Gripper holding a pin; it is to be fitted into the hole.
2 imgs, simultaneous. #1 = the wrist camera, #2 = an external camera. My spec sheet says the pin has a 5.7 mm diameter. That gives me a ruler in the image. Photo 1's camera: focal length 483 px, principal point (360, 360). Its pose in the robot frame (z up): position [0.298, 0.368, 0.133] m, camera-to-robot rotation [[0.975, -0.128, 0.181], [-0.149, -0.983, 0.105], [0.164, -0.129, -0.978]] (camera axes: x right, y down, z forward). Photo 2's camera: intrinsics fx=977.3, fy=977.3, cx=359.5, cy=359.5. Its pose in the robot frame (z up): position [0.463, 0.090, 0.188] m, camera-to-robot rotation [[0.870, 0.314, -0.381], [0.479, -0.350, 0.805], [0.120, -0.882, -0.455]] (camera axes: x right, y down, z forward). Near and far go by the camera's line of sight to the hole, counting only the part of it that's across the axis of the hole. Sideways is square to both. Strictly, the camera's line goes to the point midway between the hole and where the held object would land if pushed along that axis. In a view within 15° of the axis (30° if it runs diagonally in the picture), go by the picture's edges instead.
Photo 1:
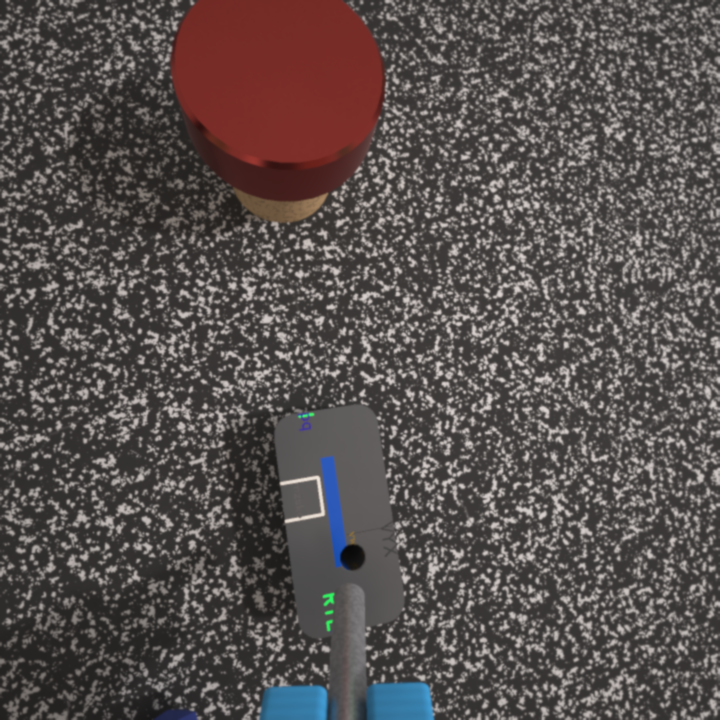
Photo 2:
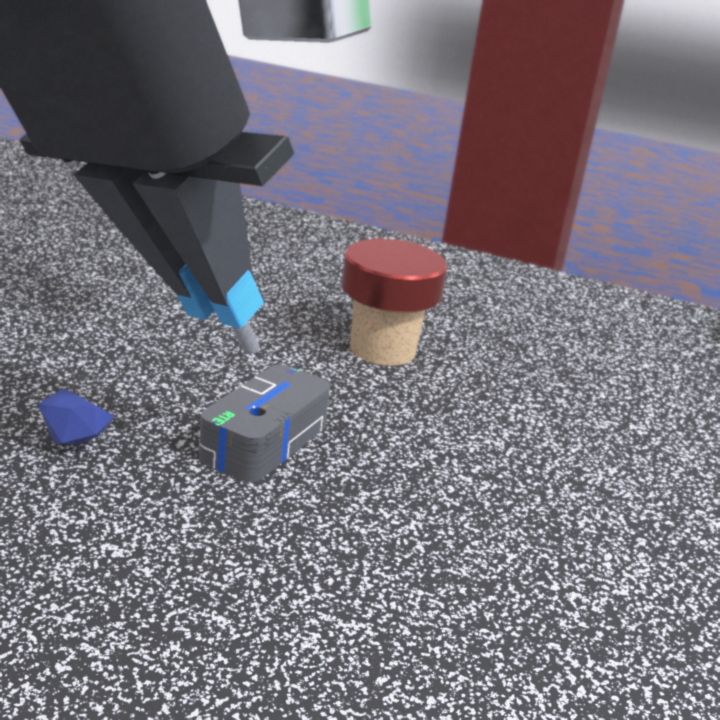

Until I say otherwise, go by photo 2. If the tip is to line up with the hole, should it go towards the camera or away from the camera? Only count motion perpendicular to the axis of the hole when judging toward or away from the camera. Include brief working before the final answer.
Photo 2: tip at (252, 349), hole at (257, 411)
Photo 1: tip at (349, 593), hole at (352, 557)
Let g be the gap along the axis, d the offset away from photo 2's camera, and s the offset to the right in photo 2
s ≈ -3.3 mm
In photo 2 it looks 20.1 mm out along the axis: 0.86 g + 0.51 d = 20.1
In photo 1 it looks 4.9 mm out along the axis: 0.29 g - 0.94 d - 0.18 s = 4.9
Solving: g = 22.1 mm, d = 2.2 mm
Final answer: towards

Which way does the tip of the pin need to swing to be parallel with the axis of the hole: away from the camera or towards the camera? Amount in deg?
15° towards

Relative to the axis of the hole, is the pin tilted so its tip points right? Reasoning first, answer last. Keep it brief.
Tip at (252, 349)
10 mm back along its center line: (241, 328)
If it were straight, that would be at (254, 322)
The difference has a component of 12.0 px left
At about 3.08 px/mm, that's 12.0 / 3.08 = 3.9 mm
Its back end leans asin(3.9 / 10) = 23° that way, so its tip points right
Final answer: yes
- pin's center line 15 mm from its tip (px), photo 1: (347, 666)
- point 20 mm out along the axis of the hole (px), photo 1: (368, 585)
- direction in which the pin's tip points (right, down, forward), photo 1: [-0.01, -0.31, 0.95]
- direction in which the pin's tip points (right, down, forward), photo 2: [0.27, 0.71, 0.66]
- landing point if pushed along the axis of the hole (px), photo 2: (247, 407)
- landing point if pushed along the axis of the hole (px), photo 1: (335, 560)
